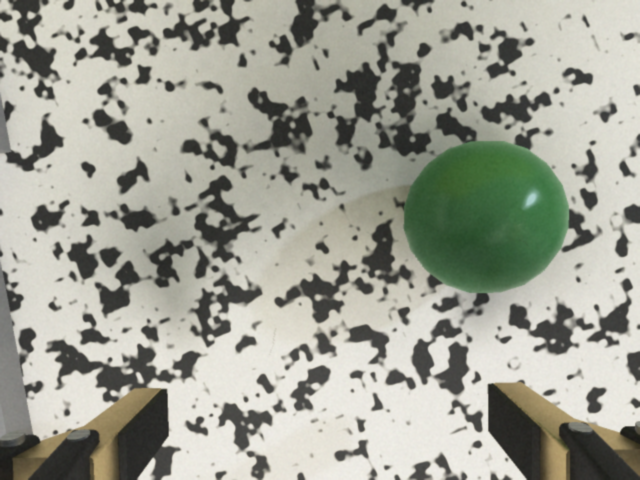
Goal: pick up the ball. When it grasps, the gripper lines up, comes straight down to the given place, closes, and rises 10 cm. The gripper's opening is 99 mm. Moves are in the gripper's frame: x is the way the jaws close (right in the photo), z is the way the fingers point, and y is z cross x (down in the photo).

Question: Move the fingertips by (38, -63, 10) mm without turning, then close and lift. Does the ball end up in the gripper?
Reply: Yes.
